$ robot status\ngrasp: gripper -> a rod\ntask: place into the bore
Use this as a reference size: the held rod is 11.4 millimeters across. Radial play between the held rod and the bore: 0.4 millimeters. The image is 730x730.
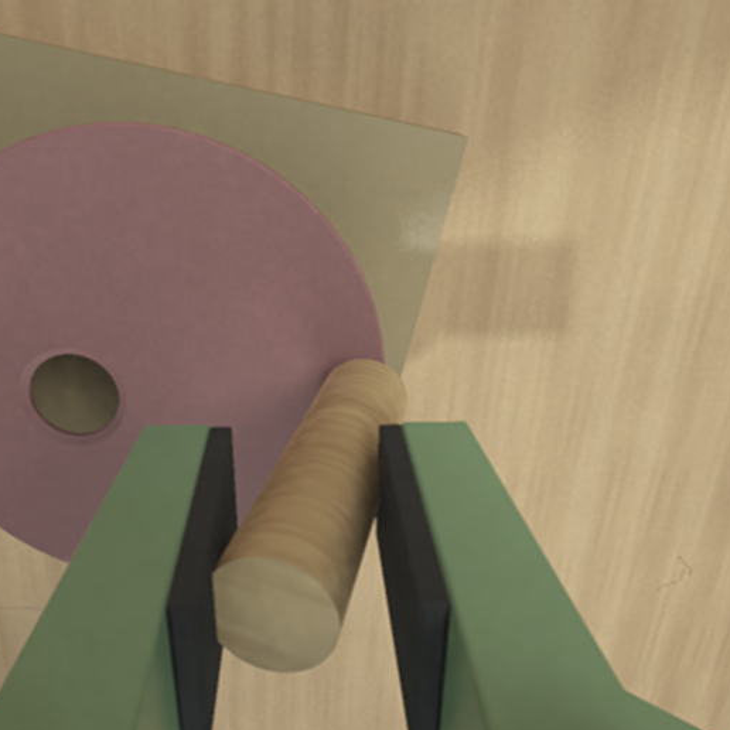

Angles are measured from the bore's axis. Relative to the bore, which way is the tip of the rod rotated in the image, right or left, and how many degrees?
Right, 14 degrees
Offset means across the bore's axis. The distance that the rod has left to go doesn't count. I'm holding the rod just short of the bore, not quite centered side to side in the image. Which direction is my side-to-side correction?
Leftward.
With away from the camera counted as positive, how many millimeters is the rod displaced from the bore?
-11.5 mm
